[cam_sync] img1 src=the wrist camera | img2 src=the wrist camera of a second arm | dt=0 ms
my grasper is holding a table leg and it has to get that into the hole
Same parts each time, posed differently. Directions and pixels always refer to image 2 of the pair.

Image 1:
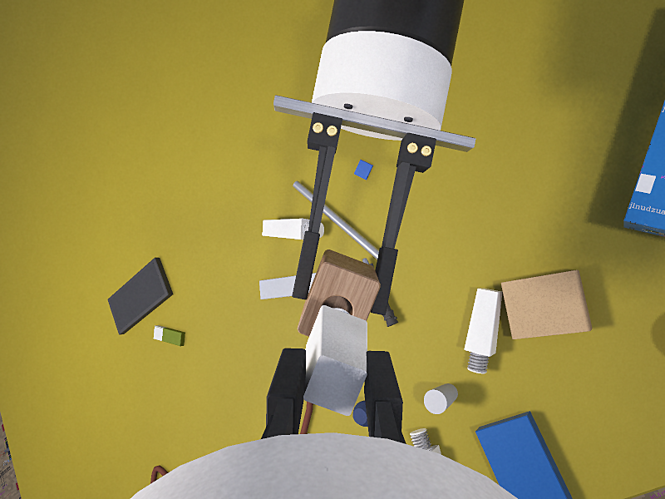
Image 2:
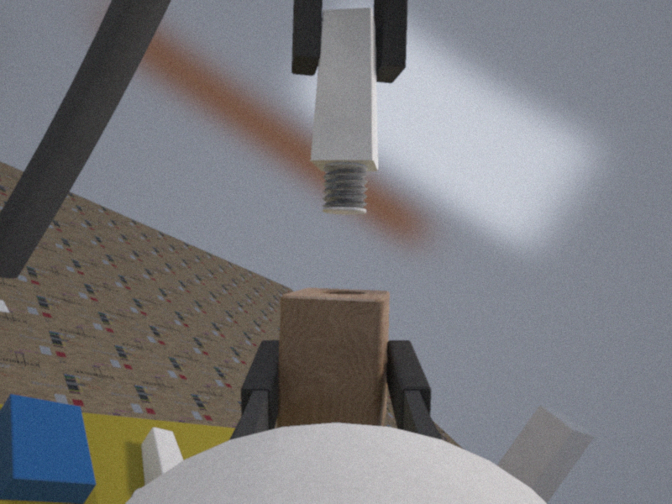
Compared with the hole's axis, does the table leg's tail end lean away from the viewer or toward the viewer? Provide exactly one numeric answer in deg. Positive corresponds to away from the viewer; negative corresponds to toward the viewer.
0
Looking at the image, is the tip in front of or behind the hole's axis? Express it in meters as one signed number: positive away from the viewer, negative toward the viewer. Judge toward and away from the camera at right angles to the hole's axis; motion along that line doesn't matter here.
-0.0020
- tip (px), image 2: [344, 212]
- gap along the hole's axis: 0.0279 m

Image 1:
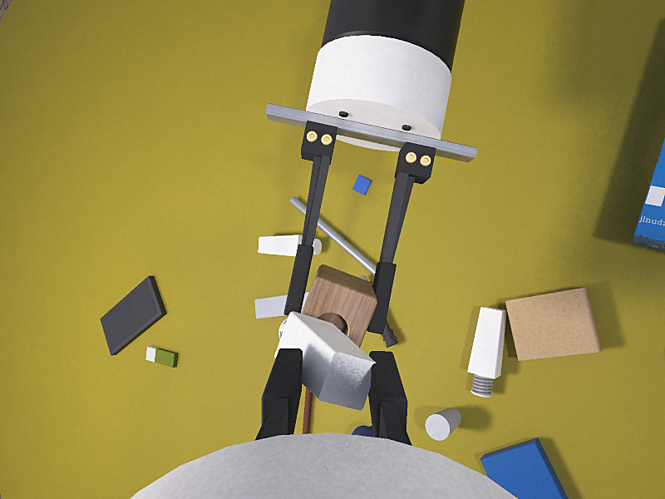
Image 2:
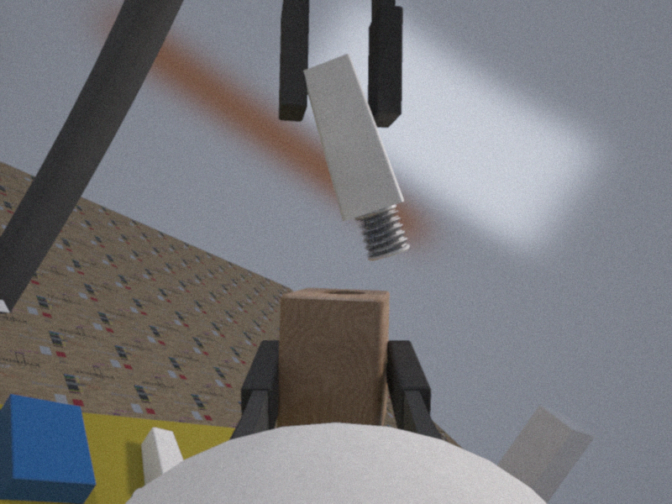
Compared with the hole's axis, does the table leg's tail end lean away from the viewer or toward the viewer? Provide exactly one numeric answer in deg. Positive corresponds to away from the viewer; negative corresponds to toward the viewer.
-7
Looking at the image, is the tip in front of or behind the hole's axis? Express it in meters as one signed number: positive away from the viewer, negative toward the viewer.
0.0014
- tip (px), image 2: [388, 254]
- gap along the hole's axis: 0.0139 m

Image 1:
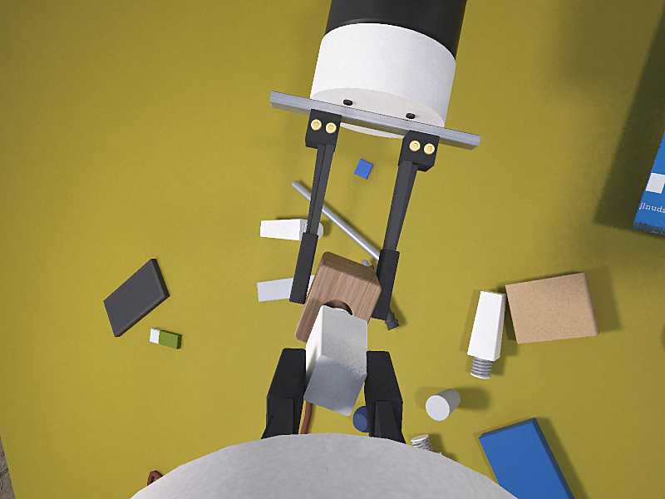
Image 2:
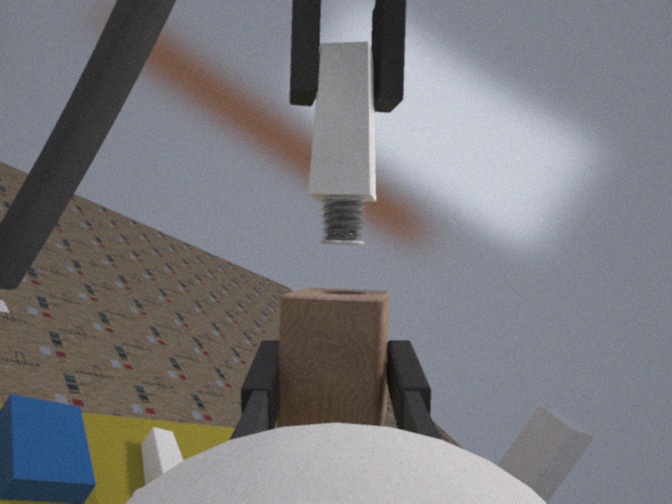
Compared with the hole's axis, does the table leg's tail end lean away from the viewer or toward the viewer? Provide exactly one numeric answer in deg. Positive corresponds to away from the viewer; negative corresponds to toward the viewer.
0
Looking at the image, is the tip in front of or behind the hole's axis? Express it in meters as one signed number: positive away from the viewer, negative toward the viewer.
-0.0017
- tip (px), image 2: [342, 244]
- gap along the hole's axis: 0.0168 m
